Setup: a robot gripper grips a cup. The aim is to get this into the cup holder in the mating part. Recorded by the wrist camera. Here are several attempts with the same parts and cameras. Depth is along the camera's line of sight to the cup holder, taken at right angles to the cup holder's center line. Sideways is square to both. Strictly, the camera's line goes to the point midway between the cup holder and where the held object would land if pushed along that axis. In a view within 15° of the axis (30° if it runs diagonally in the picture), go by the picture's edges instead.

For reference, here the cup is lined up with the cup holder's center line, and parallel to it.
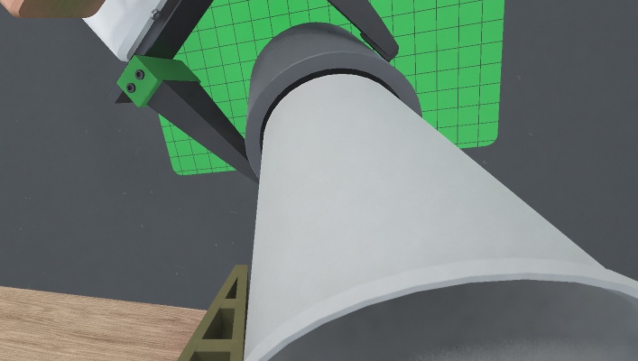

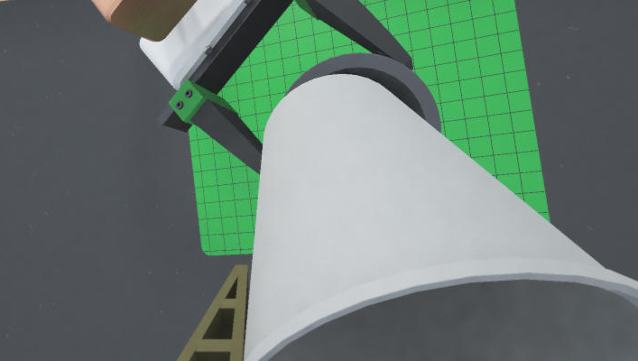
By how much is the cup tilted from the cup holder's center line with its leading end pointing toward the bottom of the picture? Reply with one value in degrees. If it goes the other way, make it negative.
-20
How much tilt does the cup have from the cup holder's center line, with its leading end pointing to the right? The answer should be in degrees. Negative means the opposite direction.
-6
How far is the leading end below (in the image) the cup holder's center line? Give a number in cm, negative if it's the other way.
0.08
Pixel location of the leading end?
[333, 143]

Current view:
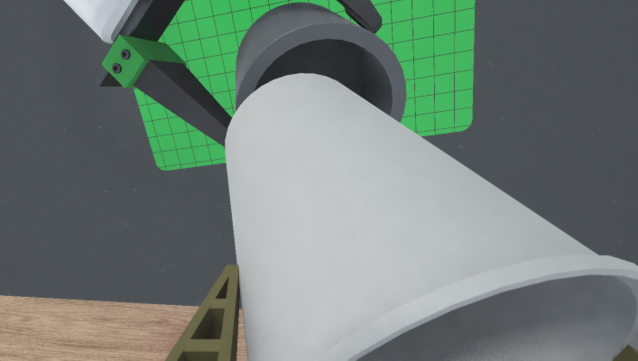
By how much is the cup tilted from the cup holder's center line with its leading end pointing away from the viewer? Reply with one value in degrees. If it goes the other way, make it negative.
-4
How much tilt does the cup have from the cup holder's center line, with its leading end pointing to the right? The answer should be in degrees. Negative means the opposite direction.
-7
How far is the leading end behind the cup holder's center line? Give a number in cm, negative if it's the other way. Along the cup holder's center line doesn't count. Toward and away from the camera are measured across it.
0.21
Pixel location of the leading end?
[296, 143]

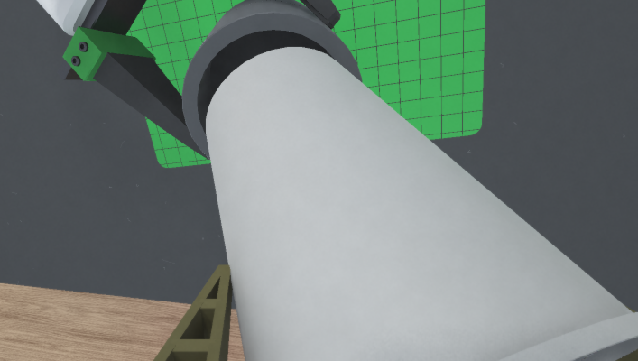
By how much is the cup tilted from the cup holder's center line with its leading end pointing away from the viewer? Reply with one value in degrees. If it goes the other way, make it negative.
-13
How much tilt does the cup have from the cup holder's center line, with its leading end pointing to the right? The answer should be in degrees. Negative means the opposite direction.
-14
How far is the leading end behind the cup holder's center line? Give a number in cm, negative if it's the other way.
0.11
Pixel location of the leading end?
[281, 120]

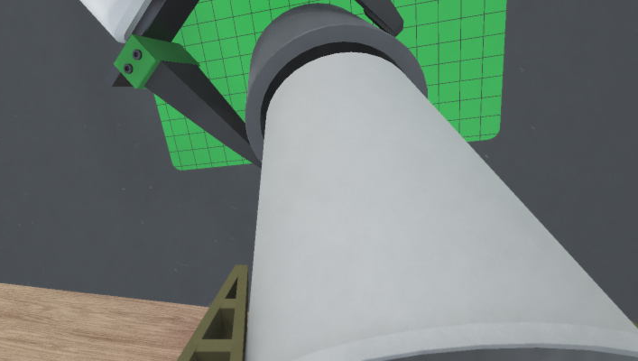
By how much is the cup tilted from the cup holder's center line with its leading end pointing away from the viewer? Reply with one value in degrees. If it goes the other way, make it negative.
-7
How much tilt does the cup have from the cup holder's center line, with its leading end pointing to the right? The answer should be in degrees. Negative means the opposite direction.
5
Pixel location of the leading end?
[339, 123]

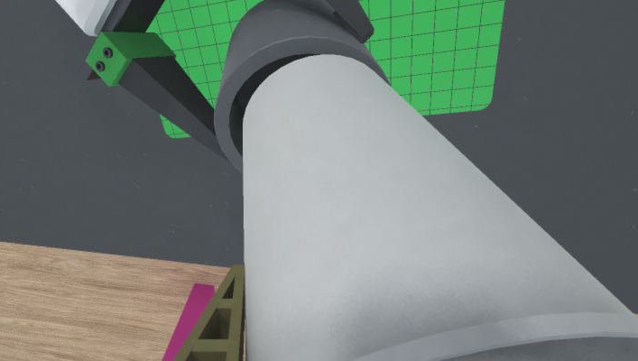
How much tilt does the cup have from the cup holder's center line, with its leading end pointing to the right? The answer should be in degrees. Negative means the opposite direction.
-6
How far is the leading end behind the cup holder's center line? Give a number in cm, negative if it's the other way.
-0.17
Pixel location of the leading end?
[316, 126]

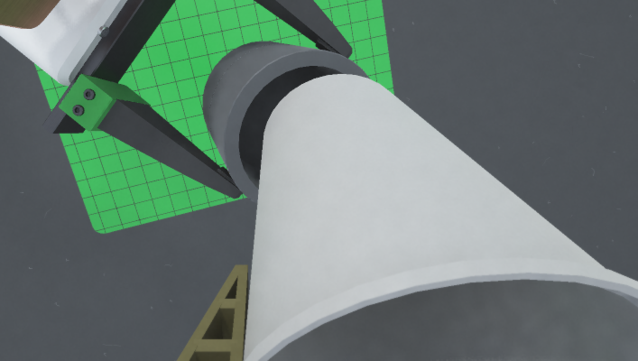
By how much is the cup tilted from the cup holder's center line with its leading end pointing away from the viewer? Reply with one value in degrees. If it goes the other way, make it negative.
8
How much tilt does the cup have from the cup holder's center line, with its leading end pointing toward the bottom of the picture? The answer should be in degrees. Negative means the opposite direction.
-17
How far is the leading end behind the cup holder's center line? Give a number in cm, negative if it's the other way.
0.53
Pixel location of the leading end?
[333, 143]

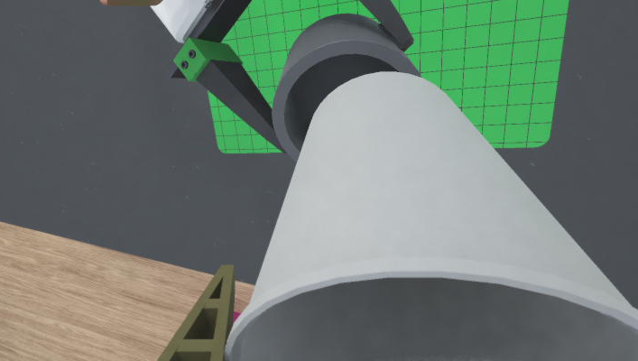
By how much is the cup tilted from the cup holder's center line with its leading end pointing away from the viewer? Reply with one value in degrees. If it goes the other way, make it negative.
2
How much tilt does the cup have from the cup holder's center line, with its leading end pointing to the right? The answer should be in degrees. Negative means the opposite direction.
3
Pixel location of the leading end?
[380, 142]
